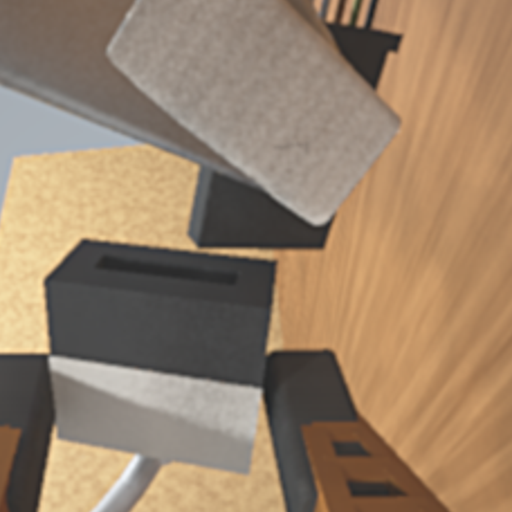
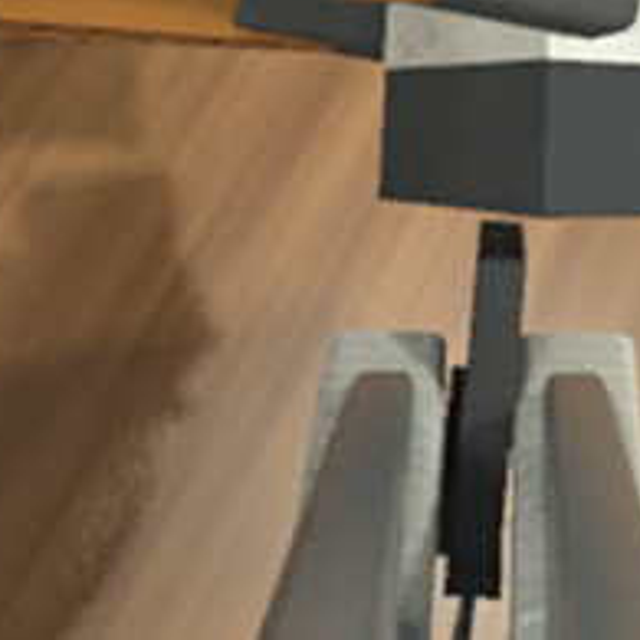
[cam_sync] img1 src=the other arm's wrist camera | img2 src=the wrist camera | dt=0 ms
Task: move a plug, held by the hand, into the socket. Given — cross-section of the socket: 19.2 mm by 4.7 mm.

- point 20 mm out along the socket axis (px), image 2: (520, 461)
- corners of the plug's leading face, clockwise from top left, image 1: (185, 235), (309, 237), (325, 251), (196, 250)
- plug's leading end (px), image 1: (256, 243)
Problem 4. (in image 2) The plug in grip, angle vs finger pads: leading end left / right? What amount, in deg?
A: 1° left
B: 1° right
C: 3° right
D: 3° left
C
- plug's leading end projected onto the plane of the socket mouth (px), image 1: (253, 266)
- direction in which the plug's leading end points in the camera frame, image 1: [-0.15, 0.85, 0.50]
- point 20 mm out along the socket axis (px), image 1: (171, 114)
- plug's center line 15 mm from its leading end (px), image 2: (486, 406)
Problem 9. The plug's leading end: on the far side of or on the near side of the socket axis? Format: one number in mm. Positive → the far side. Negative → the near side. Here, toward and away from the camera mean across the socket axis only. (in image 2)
12.0
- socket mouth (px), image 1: (166, 269)
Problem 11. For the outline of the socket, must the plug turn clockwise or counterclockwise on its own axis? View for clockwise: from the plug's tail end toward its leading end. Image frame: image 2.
clockwise
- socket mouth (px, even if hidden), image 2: (527, 207)
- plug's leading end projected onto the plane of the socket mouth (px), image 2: (503, 200)
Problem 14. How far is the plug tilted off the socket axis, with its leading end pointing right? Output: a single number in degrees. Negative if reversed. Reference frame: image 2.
4
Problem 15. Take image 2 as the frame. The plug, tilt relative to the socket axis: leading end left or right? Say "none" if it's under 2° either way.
right
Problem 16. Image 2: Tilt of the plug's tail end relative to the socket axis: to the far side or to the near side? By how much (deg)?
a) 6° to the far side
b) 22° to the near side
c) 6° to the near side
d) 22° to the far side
a
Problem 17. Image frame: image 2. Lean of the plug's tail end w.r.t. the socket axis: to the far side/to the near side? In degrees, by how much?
6° to the far side
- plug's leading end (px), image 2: (502, 238)
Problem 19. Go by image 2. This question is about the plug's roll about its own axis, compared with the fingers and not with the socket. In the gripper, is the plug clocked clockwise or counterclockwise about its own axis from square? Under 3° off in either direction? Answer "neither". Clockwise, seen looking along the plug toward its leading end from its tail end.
neither
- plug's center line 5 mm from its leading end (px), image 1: (265, 208)
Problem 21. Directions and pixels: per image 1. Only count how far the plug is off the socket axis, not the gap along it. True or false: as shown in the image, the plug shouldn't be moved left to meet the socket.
False
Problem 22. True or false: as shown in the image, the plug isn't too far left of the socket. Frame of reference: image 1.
True
